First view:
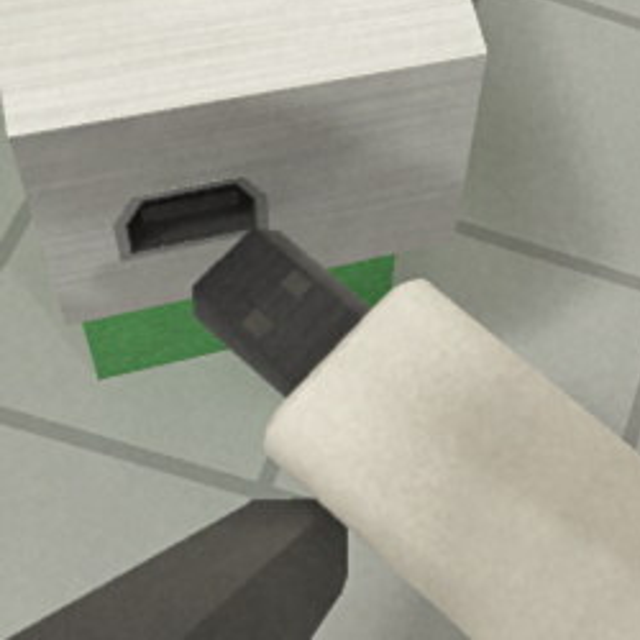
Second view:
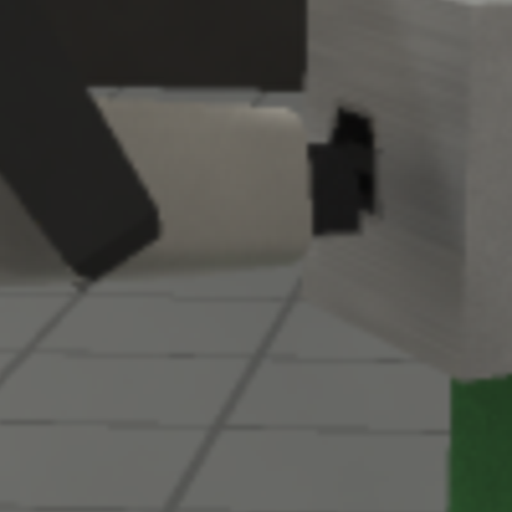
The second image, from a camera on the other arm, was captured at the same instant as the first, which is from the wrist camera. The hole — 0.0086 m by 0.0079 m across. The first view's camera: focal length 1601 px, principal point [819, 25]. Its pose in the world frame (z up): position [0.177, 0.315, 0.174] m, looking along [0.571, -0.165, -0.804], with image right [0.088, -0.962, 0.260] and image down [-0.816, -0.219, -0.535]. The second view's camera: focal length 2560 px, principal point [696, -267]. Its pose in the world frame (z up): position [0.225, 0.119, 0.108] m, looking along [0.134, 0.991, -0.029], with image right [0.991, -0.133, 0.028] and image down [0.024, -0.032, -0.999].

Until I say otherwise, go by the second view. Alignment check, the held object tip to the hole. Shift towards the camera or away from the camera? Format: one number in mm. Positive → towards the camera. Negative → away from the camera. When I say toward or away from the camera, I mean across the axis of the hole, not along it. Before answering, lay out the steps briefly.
The second view: tip at [319, 193], hole at [353, 159]
The first view: tip at [238, 274], hole at [192, 216]
Let g be the gap along the axis, d the offset away from the second view's camera, and s the offset downward in the second view
s ≈ 2.5 mm
In the second view it looks 3.0 mm out along the axis: 0.9 g + 0.44 d = 3.0
In the first view it looks 2.2 mm across the axis (right is positive): -0.98 d + 0.19 s = 2.2
Solving: g = 4.2 mm, d = -1.8 mm
Answer: -1.8
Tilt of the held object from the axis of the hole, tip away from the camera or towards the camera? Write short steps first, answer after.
If it were straight, the held object would be seen about 65° from end-on
It's seen about 33° from end-on
Its rear end leans 65 - 33 = 32° towards the camera, so its tip points away from the camera
Answer: Away
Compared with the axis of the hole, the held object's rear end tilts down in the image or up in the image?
Up
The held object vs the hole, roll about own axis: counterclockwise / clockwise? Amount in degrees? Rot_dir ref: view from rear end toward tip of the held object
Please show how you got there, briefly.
Across its tip, its midline runs from [316, 149] to [322, 238]
Matched to the hole, that would run from [326, 149] to [312, 238]
So it's rolled about 16° counterclockwise
Answer: Counterclockwise, 16 degrees
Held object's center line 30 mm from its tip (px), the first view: [550, 542]
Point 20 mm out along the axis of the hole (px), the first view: [246, 489]
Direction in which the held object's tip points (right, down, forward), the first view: [-0.79, -0.53, 0.31]
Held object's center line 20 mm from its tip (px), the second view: [173, 193]
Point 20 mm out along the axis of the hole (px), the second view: [127, 180]
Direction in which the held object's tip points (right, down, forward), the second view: [0.42, 0.16, 0.89]
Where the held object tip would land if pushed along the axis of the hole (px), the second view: [365, 188]
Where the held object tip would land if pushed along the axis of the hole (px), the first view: [227, 222]
